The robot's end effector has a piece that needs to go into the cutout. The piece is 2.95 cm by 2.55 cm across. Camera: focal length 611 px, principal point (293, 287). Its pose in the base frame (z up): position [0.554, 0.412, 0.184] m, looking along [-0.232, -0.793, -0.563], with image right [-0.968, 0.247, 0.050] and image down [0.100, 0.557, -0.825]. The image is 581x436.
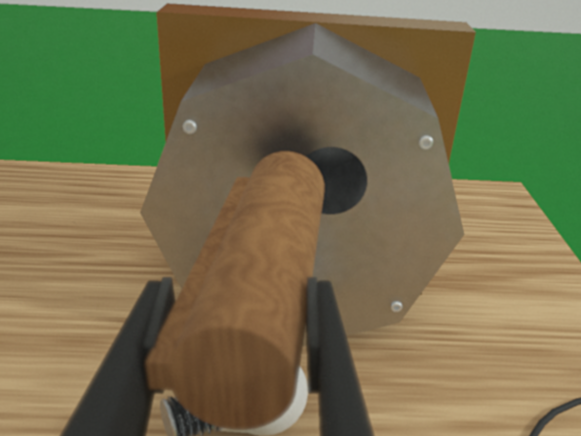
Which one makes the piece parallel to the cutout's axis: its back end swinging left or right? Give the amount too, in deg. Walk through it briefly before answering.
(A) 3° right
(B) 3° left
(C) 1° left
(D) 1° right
Tip at (286, 188)
50 mm back along its center line: (267, 256)
If it were straight, that would be at (276, 266)
The difference has a component of 9.3 px left
At about 3.7 px/mm, that's 9.3 / 3.7 = 2.5 mm
Its back end leans asin(2.5 / 50) = 3° that way, so its tip points right
Answer: A
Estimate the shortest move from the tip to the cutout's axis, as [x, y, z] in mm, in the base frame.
[-14.6, 4.5, -3.3]
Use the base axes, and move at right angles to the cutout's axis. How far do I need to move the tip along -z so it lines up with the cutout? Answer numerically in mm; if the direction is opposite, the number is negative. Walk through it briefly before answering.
Move right ≈ 15.2 mm, along [-0.96, 0.29, 0.01]
Move farther from the camera ≈ 3.4 mm, along [-0.01, 0.00, -1.00]
z: 15.2 × 0.01 + 3.4 × -1.0 = -3.2 mm
Answer: 3.2
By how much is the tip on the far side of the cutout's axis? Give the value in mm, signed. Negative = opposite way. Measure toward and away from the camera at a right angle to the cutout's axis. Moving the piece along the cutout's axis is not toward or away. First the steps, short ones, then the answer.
Tip at (286, 188), cutout at (330, 181)
Gap along the axis ≈ 14.8 mm
Pushed straight in, it lands at (289, 170)
Its miss has a component of 8.9 px closer to the camera
Scale that way ≈ 2.58 px/mm
Offset = 8.9 / 2.58 = 3.4 mm
Answer: -3.4
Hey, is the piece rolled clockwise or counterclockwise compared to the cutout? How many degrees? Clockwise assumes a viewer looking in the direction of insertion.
counterclockwise, 3°
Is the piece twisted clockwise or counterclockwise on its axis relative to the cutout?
counterclockwise
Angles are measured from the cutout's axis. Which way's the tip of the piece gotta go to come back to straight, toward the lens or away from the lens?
Toward
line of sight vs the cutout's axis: 24°
